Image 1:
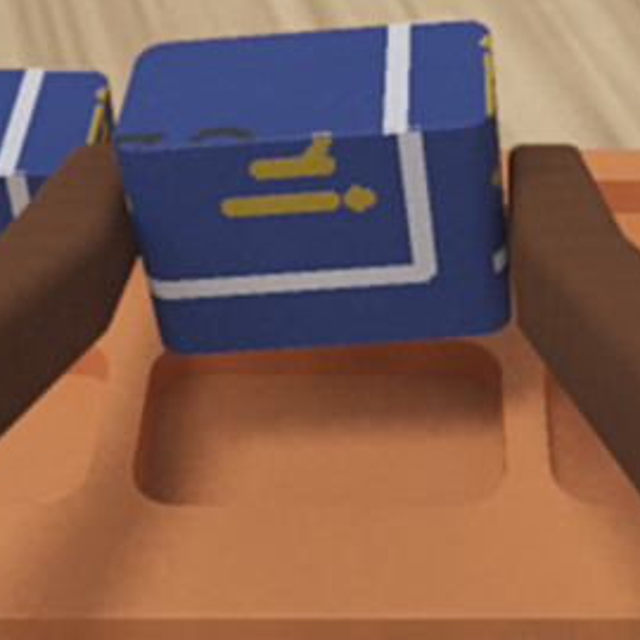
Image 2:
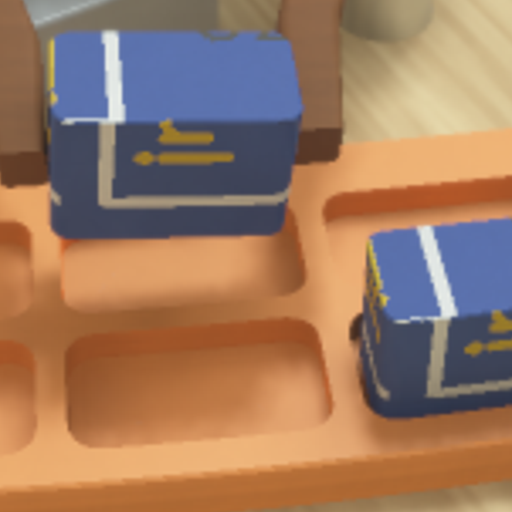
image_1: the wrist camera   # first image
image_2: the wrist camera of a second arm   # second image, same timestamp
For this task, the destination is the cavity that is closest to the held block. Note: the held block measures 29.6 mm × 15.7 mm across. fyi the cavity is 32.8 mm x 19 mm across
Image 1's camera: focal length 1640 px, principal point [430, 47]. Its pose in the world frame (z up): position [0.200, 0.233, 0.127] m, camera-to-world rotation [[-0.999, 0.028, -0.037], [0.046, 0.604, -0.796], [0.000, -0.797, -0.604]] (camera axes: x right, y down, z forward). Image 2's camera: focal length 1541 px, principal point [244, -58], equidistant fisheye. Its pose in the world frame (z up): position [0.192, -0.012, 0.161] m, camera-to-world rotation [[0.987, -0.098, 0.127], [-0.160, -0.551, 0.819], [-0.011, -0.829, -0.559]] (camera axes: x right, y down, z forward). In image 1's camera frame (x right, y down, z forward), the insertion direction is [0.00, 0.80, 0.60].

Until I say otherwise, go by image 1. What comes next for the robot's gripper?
Swing the held block's tail end 5° right and 6° to the near side, pivoting on its bottom. Move the held block 2.1 mm left and 2.5 mm to the near side. Then guide it straight in.
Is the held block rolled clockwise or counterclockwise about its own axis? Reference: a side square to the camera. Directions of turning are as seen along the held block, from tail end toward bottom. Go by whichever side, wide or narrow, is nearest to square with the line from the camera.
clockwise
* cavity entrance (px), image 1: [322, 418]
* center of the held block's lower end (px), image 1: [339, 285]
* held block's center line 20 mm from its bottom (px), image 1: [308, 92]
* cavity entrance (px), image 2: [181, 254]
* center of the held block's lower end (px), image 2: [164, 193]
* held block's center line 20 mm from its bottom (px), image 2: [173, 82]
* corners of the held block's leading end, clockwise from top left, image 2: [47, 150], [270, 147], [286, 236], [50, 241]
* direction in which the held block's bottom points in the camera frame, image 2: [-0.09, 0.78, 0.62]
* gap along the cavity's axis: 14.3 mm
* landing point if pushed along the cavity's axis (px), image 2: [169, 269]
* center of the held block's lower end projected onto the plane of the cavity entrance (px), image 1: [344, 395]
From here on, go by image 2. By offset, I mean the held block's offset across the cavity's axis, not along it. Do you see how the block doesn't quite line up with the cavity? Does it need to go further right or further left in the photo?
It needs to go further right.
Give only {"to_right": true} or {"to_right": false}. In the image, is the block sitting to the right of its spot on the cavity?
{"to_right": false}
